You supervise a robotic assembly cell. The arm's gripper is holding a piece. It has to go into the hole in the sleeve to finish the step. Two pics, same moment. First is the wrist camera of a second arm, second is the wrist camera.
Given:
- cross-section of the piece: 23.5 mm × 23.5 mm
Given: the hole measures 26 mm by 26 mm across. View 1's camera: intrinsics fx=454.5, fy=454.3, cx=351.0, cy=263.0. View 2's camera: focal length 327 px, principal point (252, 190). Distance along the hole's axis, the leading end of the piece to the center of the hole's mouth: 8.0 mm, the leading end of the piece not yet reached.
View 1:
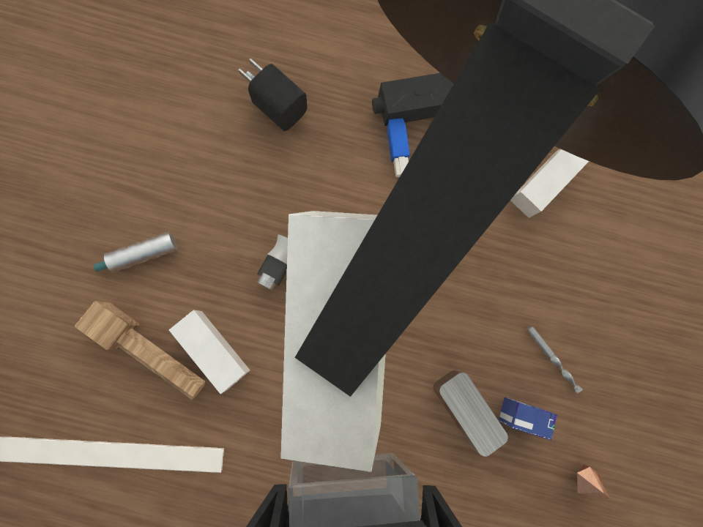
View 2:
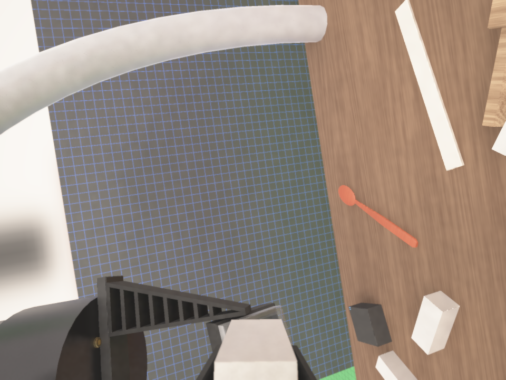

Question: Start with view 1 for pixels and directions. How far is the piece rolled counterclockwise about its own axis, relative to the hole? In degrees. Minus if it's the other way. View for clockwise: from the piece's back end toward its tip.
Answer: -15

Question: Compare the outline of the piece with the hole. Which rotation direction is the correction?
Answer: Counterclockwise
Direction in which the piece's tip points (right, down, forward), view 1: [-0.05, 0.99, 0.15]
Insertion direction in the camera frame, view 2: [-0.33, 0.35, 0.88]
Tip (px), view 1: (334, 441)
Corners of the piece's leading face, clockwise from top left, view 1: (304, 415), (380, 425), (371, 472), (280, 459)

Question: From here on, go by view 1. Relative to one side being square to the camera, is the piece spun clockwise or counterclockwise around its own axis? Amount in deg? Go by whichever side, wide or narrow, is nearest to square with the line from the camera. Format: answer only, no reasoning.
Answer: 10° clockwise
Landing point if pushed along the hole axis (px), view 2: (251, 344)

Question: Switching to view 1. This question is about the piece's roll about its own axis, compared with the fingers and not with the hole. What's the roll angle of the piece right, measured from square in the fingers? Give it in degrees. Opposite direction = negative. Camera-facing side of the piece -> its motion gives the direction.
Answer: 1
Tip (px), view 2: (256, 346)
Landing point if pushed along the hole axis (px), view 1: (335, 472)

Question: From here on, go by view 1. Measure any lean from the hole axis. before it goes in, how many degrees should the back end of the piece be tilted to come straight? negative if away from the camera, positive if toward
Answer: -22°

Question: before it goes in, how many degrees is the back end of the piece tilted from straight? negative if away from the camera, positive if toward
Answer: +22°

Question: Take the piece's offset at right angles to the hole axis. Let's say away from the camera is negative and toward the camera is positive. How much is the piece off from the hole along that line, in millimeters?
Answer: +5 mm

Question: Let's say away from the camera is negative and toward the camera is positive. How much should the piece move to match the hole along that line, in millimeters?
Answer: -5 mm
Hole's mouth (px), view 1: (347, 467)
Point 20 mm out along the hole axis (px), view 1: (344, 394)
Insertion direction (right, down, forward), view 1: [0.06, 0.97, -0.22]
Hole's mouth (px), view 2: (262, 349)

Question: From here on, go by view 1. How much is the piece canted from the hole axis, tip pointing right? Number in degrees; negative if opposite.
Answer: -5

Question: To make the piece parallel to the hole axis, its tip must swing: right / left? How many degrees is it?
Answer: 5° right
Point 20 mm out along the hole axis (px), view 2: (279, 352)
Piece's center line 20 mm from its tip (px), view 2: (256, 359)

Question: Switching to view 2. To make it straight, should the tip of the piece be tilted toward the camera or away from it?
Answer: The tip should be tilted 18° toward the camera.

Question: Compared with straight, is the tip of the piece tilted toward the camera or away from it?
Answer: The tip is tilted 18° away from the camera.

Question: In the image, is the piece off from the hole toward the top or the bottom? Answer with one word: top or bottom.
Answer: top

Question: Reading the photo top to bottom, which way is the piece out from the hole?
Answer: Toward the top

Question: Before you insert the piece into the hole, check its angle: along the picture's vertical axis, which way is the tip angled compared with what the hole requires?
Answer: Up

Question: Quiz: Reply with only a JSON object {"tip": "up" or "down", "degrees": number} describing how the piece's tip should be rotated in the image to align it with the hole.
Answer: {"tip": "down", "degrees": 14}
